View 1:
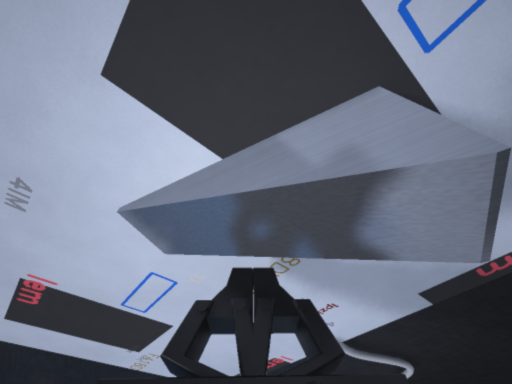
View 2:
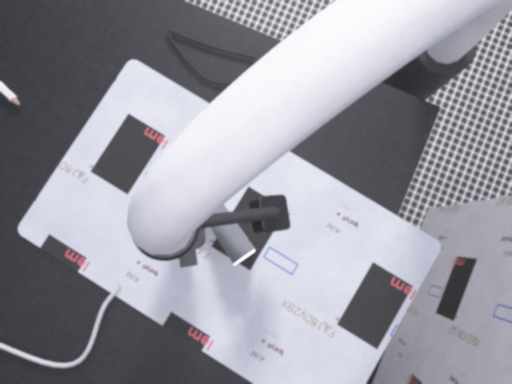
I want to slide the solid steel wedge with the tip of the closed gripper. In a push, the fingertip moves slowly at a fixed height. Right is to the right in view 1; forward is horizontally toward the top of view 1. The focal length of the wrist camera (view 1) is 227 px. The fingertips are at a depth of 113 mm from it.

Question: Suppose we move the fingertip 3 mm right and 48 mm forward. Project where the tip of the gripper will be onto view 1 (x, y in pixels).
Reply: (259, 201)

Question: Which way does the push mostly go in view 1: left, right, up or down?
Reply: up

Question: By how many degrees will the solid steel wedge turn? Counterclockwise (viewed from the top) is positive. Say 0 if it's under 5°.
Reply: -22
